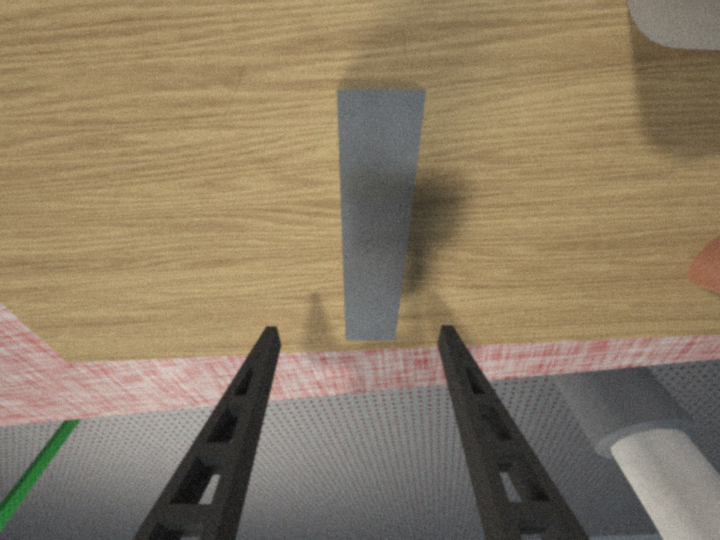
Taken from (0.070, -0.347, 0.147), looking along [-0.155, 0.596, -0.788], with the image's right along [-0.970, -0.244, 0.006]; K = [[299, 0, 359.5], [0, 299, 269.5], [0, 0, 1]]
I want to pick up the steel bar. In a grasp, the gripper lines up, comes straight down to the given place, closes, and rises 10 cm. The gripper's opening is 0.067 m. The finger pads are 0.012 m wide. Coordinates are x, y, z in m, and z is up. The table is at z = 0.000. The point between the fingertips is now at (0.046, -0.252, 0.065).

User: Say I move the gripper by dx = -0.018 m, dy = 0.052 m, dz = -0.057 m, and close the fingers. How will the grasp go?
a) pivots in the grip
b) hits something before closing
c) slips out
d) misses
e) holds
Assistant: a

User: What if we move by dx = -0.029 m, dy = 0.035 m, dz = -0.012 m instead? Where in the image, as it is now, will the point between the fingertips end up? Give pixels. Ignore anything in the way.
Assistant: (395, 367)
